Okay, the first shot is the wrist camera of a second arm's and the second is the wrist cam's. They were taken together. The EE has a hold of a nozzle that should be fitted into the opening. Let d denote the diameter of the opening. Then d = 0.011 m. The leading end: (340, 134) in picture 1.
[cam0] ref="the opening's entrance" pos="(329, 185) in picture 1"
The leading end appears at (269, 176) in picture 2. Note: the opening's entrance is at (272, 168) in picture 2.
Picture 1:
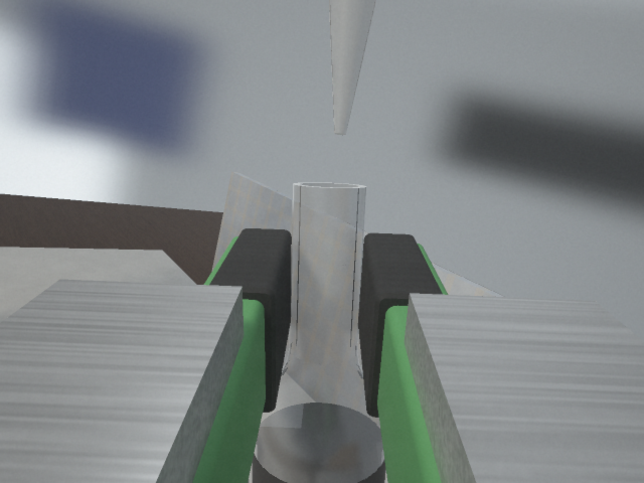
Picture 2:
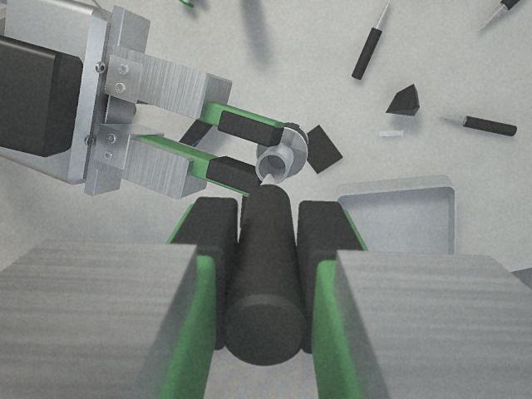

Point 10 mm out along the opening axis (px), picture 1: (331, 129)
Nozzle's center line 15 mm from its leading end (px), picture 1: (347, 49)
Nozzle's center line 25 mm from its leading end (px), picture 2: (268, 197)
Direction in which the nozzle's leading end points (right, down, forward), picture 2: [0.02, -0.33, 0.95]
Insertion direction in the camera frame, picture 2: [0.12, -0.24, 0.96]
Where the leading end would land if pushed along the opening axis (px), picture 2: (271, 172)
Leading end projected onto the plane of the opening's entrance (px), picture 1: (337, 185)

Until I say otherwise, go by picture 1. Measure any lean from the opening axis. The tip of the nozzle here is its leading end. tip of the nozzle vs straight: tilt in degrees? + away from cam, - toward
-7°

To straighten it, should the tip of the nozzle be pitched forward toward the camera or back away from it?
The tip should be pitched back away from the camera.

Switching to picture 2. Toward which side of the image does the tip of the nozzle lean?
Left
